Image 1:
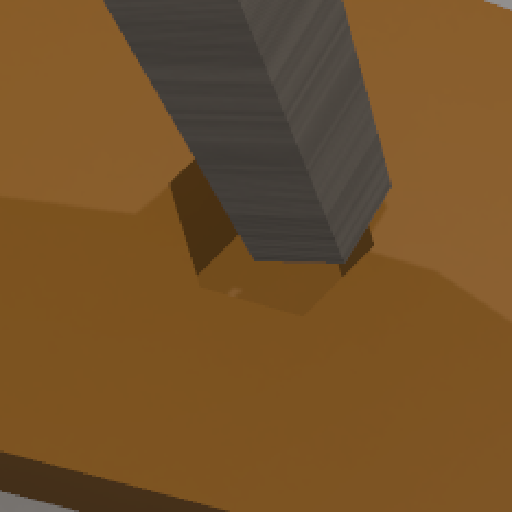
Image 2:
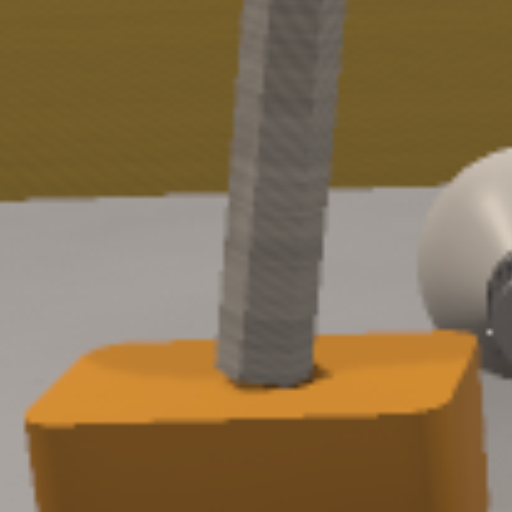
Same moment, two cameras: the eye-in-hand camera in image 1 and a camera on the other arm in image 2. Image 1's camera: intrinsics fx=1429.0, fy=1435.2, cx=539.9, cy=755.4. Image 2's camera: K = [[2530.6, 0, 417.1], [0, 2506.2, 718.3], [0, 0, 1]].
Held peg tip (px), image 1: (301, 184)
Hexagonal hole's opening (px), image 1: (273, 215)
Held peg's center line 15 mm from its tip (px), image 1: (260, 85)
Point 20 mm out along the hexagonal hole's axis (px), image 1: (270, 93)
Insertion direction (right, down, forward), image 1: [-0.18, -0.02, 0.98]
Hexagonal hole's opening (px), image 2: (278, 376)
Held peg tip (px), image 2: (263, 372)
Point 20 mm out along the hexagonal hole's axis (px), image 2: (263, 231)
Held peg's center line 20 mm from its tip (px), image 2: (275, 226)
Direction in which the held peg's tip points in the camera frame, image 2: [-0.11, 0.91, 0.39]
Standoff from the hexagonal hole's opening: 1 mm
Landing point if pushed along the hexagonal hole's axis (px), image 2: (264, 381)
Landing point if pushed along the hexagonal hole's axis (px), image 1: (301, 190)
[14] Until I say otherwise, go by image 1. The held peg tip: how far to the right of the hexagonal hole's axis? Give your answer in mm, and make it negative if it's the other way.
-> +2
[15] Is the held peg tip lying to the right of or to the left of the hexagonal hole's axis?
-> Right
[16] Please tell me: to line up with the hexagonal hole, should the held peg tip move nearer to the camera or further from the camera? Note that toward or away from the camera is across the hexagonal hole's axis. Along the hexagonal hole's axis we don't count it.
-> Nearer
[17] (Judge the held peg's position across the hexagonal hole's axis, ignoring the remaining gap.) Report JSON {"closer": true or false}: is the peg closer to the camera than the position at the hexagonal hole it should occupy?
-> {"closer": false}
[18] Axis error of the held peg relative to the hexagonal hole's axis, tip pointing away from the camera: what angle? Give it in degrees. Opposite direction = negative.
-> -1
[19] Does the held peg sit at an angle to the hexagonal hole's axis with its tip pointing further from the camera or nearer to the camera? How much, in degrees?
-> Nearer, 1 degree
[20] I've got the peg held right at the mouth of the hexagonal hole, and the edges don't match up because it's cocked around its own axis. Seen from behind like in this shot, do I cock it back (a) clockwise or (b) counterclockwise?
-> a
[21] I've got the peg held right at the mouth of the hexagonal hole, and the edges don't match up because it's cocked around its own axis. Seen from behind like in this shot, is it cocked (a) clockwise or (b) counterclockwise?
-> b
